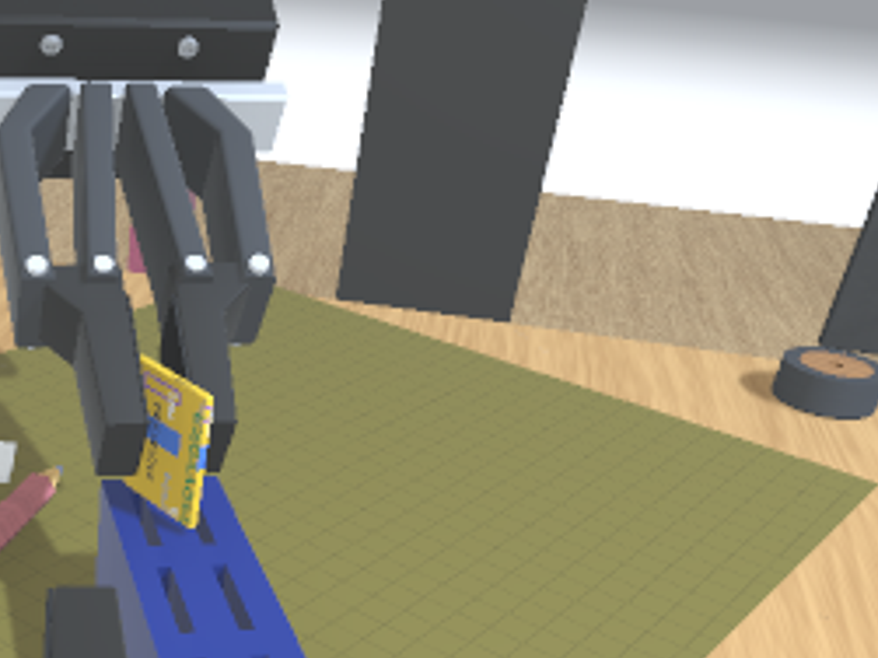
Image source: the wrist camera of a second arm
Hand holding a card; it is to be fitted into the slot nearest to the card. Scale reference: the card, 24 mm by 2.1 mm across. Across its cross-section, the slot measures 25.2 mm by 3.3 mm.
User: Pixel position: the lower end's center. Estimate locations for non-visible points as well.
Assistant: [159, 505]
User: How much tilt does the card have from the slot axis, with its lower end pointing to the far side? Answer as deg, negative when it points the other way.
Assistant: 1
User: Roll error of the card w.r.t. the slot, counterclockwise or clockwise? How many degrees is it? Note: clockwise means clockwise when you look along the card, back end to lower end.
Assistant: counterclockwise, 28 degrees
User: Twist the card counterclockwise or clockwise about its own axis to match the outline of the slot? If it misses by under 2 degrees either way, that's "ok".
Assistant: clockwise
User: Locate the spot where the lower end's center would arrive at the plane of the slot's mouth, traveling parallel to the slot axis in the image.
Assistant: [158, 514]
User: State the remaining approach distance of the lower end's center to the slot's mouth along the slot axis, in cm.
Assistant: 0.25 cm
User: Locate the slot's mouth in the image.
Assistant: [145, 518]
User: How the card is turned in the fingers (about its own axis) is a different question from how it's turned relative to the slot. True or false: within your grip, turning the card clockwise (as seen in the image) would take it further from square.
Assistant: False
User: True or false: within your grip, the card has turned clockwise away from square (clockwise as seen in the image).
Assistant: False
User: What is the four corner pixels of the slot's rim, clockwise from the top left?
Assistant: [129, 492], [142, 492], [163, 545], [148, 546]
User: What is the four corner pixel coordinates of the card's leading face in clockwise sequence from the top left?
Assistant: [124, 483], [131, 481], [196, 527], [189, 529]
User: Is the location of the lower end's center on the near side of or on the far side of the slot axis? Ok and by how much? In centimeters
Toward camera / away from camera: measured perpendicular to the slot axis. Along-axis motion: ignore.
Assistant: far side, 0.21 cm
